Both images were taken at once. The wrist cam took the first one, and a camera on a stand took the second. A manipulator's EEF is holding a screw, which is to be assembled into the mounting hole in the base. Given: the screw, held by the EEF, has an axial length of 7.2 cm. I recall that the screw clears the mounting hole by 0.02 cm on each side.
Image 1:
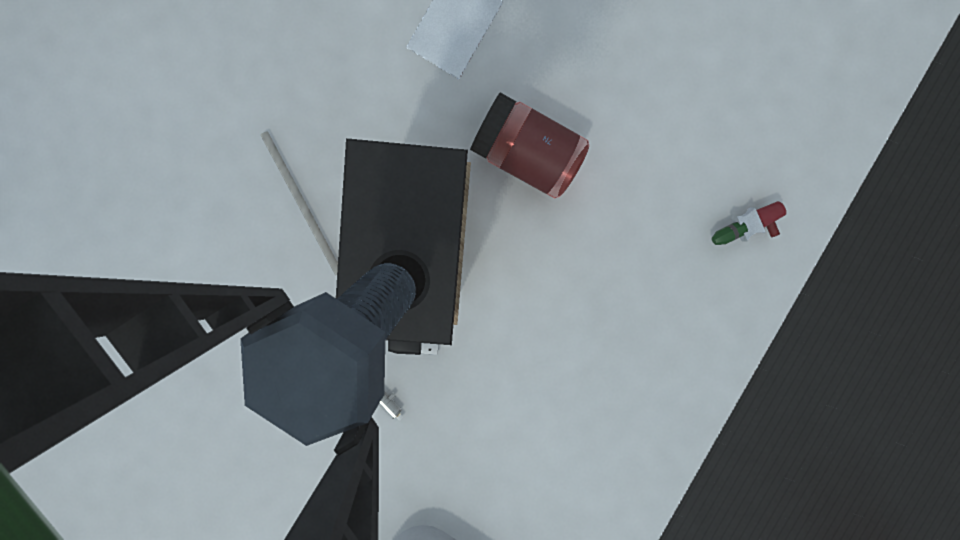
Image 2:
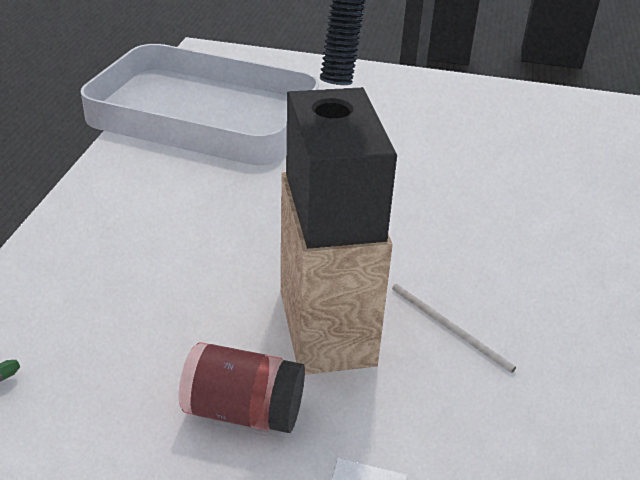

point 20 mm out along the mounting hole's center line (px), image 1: [393, 286]
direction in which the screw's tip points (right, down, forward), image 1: [0.13, -0.28, 0.95]
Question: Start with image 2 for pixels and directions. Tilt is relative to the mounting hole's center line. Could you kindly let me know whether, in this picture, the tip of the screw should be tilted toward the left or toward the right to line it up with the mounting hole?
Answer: The tip should be tilted toward the right.
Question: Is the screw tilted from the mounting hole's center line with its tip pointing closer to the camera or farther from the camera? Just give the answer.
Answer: closer
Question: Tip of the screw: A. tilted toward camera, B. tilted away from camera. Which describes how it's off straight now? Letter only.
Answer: A
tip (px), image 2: [335, 81]
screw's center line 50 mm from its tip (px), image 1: [337, 345]
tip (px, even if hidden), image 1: [390, 288]
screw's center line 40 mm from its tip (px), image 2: [347, 9]
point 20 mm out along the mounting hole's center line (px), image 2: [334, 76]
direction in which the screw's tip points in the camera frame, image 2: [-0.14, 0.90, 0.40]
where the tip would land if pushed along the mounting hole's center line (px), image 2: [334, 106]
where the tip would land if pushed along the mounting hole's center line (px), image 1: [395, 283]
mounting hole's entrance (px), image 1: [399, 280]
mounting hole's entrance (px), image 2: [332, 108]
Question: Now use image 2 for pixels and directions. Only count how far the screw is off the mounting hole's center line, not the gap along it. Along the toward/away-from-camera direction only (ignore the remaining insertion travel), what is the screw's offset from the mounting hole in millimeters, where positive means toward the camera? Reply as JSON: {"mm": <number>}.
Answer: {"mm": -1.6}
